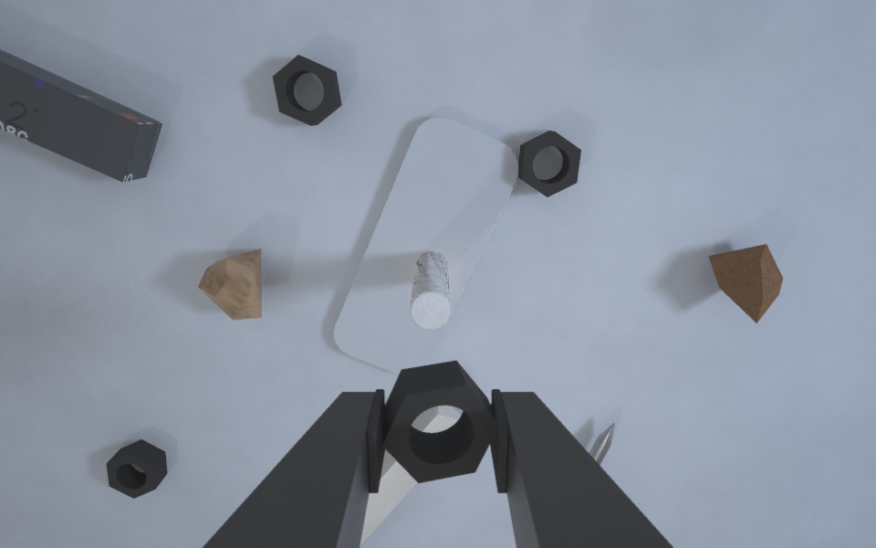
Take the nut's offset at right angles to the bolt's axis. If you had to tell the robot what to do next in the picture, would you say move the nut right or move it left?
I'd say move it left.

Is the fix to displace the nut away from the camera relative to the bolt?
No

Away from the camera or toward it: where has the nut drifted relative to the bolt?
Away from it

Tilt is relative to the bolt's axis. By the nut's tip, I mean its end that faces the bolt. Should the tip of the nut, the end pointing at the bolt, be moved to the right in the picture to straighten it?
Yes

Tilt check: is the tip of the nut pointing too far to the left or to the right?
left
